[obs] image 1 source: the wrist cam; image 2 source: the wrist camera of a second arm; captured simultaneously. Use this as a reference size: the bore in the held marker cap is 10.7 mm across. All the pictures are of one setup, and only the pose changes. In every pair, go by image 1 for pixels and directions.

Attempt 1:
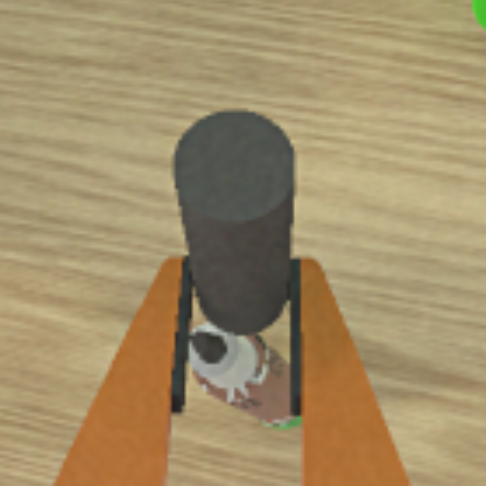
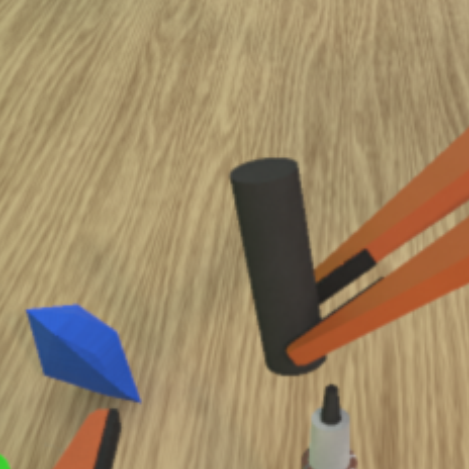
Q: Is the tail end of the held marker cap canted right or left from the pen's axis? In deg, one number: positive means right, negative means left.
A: 10
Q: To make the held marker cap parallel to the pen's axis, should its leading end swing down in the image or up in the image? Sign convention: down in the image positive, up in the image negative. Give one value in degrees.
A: -7

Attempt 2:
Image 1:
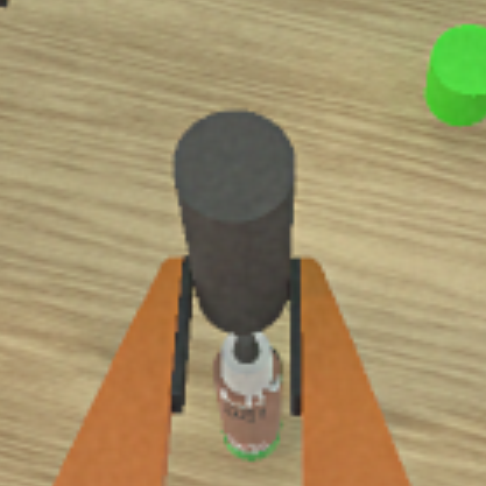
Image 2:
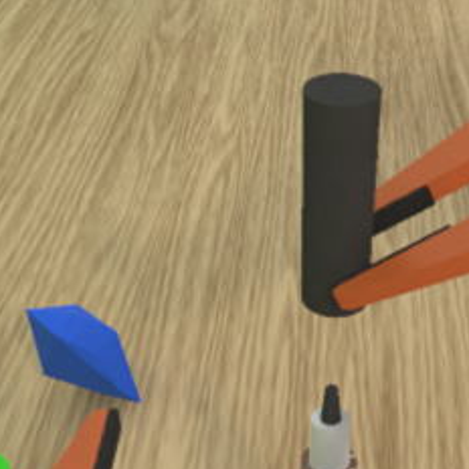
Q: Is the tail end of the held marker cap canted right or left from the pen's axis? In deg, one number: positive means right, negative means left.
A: 0
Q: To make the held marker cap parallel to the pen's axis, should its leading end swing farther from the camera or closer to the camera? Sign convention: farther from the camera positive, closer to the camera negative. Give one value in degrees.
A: 0

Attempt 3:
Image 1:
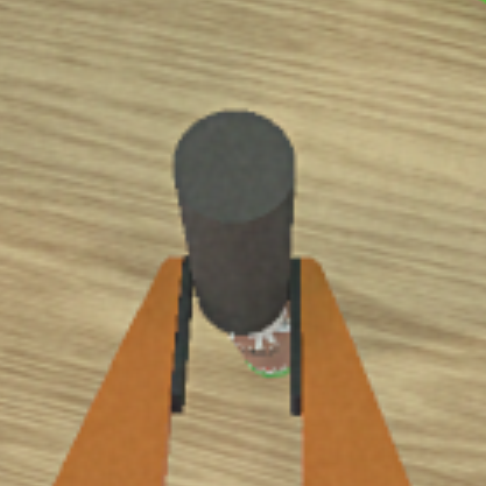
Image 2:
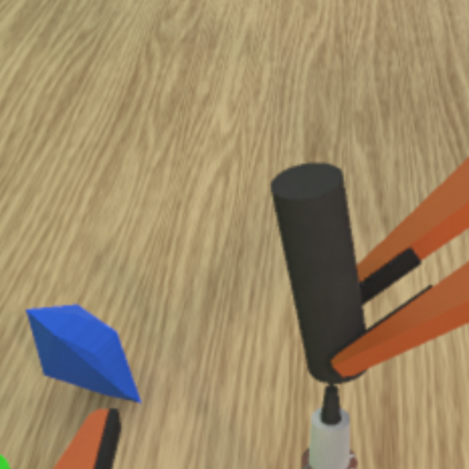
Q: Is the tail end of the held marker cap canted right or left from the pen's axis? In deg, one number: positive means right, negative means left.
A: 3
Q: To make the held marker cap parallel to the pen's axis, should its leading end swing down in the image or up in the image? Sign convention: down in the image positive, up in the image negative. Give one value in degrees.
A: -9

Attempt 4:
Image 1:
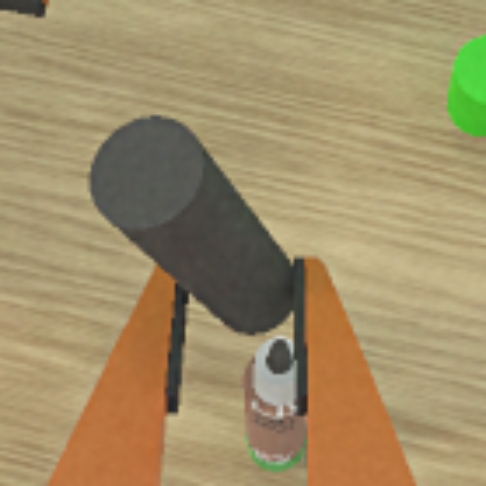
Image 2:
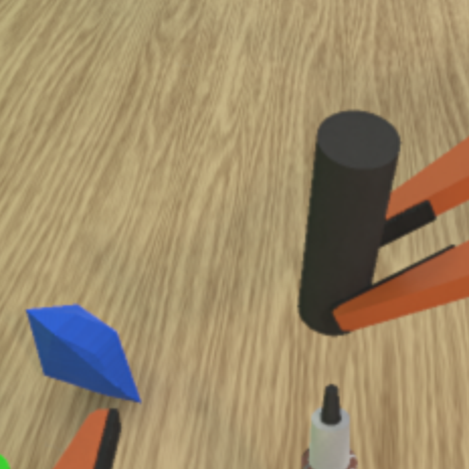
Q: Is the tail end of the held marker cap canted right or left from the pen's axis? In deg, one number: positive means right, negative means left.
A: -16
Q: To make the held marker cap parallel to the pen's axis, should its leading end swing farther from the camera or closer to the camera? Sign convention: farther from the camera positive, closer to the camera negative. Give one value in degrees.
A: -1
